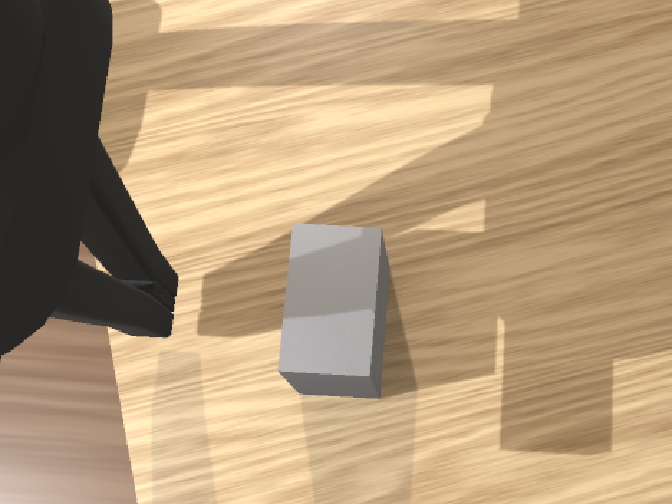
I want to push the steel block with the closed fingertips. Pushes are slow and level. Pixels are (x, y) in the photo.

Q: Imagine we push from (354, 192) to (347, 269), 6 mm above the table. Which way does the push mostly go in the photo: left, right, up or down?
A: down

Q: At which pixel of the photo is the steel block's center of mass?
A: (338, 315)

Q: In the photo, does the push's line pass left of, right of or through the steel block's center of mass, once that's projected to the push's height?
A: Through it

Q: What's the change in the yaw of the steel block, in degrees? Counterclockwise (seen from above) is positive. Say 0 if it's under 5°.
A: 0
